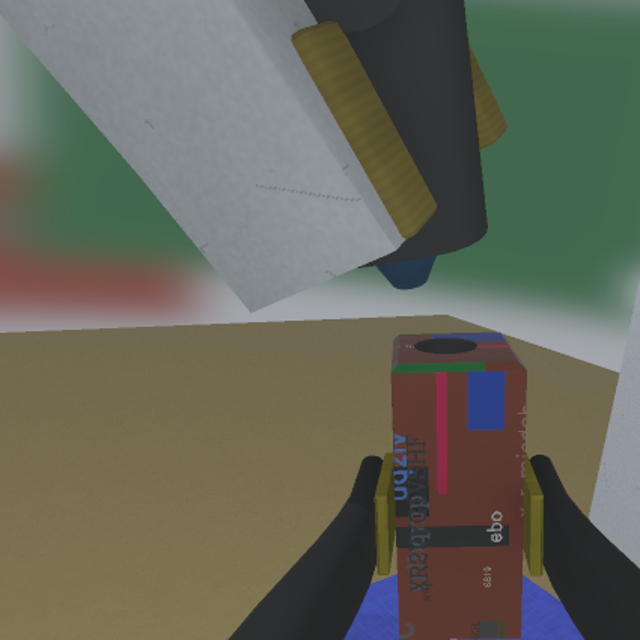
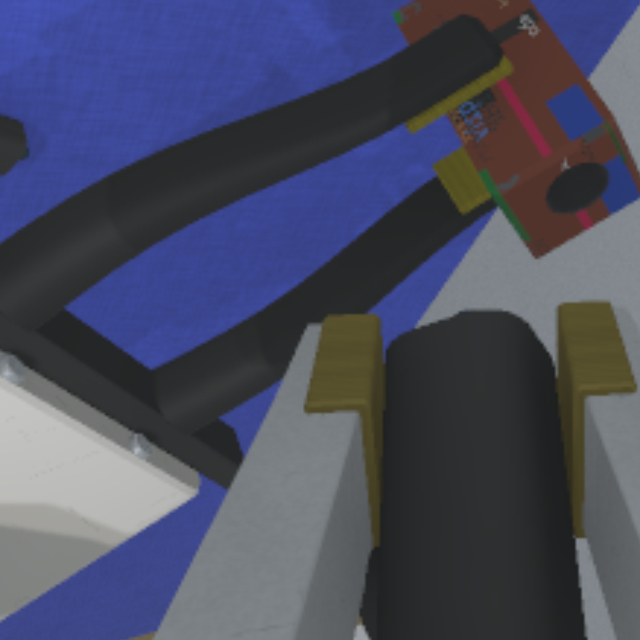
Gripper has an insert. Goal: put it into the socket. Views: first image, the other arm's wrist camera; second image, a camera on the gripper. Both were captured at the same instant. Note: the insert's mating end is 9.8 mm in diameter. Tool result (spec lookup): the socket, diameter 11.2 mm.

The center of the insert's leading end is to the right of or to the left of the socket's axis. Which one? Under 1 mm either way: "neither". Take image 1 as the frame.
left
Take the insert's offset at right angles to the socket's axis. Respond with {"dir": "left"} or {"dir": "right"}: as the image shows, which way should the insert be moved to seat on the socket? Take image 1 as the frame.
{"dir": "right"}
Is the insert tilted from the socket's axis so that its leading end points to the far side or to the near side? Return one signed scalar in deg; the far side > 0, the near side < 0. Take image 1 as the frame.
17
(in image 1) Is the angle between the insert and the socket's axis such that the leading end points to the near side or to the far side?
far side
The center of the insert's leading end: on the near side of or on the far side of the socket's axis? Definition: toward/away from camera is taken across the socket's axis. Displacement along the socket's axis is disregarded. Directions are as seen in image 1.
near side
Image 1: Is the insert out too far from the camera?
No
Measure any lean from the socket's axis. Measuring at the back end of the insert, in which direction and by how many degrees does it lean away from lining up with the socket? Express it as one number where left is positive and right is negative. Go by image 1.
+7°
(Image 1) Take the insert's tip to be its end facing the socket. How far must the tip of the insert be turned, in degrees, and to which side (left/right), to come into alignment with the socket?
7 degrees, left
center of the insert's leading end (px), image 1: [409, 281]
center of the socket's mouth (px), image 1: [445, 345]
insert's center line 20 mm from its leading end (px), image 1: [384, 137]
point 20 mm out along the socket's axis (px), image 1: [444, 236]
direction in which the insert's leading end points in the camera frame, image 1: [0.17, 0.85, 0.50]
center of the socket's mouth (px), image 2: [577, 188]
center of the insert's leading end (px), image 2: [469, 319]
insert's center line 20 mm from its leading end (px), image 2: [474, 435]
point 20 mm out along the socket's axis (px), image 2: [632, 274]
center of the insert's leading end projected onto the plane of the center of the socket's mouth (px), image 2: [435, 246]
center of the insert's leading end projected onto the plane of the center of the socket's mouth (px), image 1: [412, 389]
